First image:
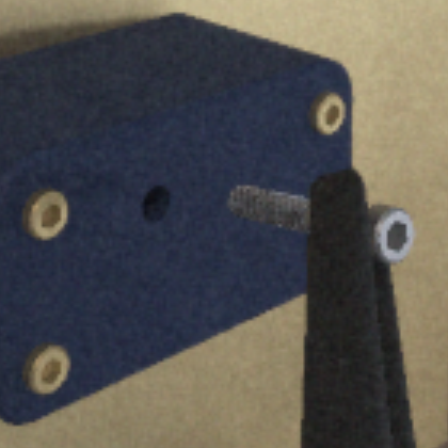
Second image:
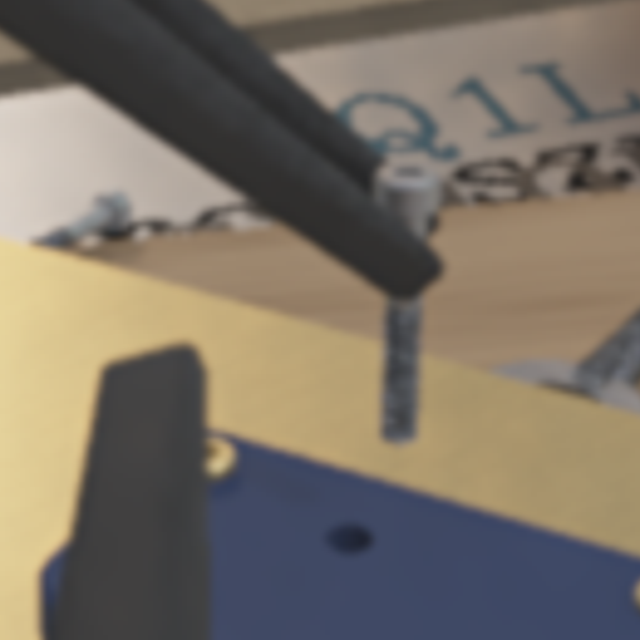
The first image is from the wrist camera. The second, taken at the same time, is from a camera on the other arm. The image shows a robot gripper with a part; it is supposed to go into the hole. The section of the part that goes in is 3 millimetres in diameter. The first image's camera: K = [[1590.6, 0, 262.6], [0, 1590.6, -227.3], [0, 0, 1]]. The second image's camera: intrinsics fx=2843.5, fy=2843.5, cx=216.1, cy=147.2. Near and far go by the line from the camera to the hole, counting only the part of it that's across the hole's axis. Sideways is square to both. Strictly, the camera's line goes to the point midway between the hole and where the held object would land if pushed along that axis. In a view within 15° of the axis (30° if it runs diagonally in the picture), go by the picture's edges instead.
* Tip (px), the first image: (240, 200)
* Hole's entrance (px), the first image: (156, 203)
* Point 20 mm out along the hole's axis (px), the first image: (309, 271)
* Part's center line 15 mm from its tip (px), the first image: (351, 225)
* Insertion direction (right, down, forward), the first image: [-0.71, -0.11, 0.69]
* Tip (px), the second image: (398, 437)
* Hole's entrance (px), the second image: (349, 538)
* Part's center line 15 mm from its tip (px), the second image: (405, 245)
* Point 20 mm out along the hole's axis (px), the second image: (356, 312)
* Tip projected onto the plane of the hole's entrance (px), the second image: (394, 532)
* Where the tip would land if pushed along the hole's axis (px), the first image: (177, 174)
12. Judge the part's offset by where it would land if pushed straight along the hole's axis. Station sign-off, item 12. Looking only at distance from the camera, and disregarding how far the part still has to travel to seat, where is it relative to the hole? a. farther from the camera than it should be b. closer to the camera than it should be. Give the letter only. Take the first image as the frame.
a
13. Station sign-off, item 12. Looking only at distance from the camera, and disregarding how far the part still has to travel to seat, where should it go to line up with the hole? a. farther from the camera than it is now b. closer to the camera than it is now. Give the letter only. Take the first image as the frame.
b
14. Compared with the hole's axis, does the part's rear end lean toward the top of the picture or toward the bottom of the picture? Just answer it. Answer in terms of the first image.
Up
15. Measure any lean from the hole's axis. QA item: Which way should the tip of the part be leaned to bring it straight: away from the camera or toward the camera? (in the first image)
The tip should be leaned 9° toward the camera.
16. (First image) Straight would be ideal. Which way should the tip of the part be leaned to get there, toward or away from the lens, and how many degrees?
Toward the lens, 9°
